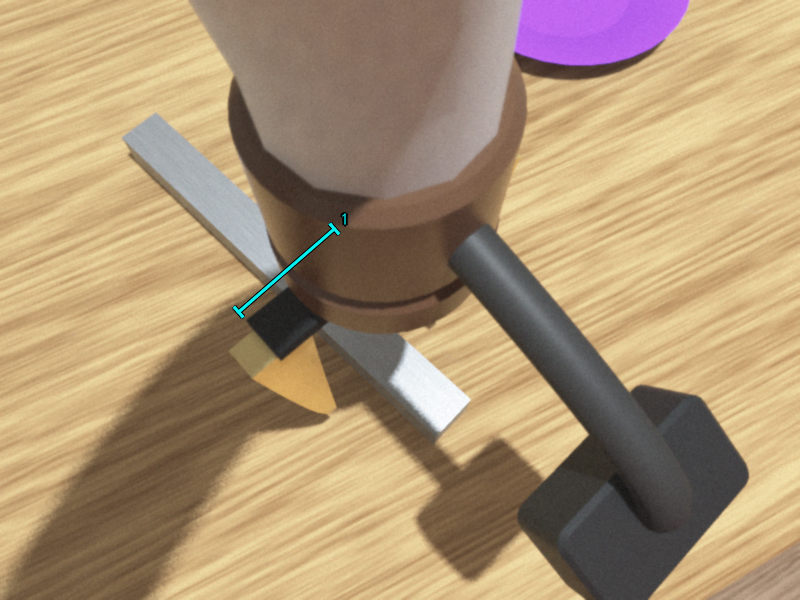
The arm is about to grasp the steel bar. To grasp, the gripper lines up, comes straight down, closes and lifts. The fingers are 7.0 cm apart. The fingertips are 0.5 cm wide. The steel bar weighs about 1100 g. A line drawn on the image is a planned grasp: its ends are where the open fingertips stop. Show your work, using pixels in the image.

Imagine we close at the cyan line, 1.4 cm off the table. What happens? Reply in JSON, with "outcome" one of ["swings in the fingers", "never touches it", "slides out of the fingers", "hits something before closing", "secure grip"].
Open fingertips: (238, 312) and (334, 228)
Way in: clear.
The fingers overlap it by 0.9 cm from their tips.
Width at the pads: 2.4 cm
Once gripped, the pads press on it head-on.
Weight: about 1100 g
Center of mass: (284, 266), 0.3 cm horizontally from the middle of where it's gripped
The pads can hold that.
Answer: {"outcome": "secure grip"}
